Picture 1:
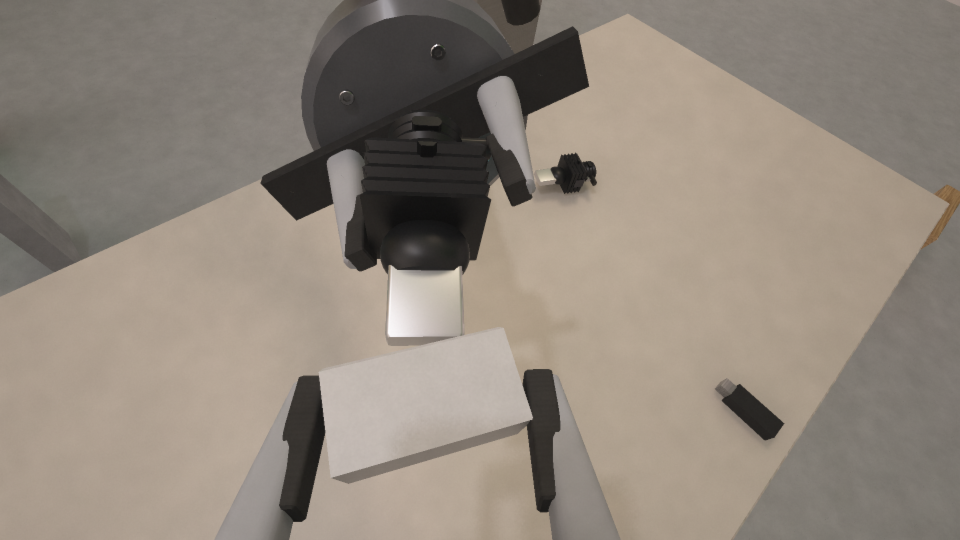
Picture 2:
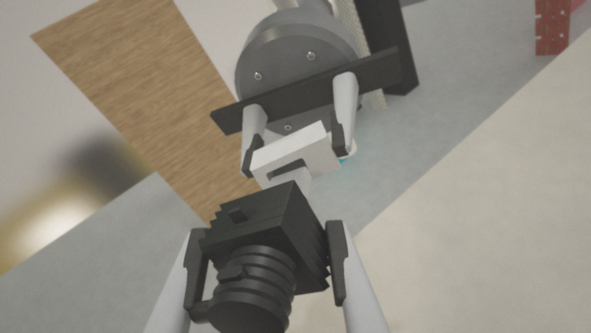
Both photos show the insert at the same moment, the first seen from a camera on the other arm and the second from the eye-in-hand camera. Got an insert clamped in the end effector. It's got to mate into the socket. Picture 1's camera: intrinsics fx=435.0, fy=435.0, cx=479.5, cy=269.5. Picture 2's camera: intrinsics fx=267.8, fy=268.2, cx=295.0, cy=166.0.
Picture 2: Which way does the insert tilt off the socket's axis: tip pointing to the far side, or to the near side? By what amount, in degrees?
near side, 4 degrees
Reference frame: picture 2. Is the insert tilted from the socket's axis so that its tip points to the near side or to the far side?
near side
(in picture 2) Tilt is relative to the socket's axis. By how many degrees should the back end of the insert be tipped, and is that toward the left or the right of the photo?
12°, toward the right.
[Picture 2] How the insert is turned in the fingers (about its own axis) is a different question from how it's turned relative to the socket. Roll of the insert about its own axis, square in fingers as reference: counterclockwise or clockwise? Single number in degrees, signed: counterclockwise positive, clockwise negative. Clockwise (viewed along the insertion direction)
+26
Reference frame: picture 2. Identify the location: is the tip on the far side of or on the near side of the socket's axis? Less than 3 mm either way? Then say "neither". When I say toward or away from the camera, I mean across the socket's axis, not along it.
neither
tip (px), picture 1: (425, 341)
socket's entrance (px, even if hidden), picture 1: (435, 354)
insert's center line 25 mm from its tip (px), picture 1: (425, 250)
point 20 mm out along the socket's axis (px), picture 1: (417, 280)
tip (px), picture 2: (291, 177)
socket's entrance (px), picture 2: (287, 172)
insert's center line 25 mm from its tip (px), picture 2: (279, 213)
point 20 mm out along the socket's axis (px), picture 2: (288, 196)
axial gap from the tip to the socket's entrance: 4.1 mm
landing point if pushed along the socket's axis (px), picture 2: (291, 173)
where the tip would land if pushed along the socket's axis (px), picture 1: (428, 357)
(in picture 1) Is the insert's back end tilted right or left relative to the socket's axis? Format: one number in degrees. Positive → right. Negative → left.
+13
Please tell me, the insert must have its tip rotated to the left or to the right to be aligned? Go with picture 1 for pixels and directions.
To the right.
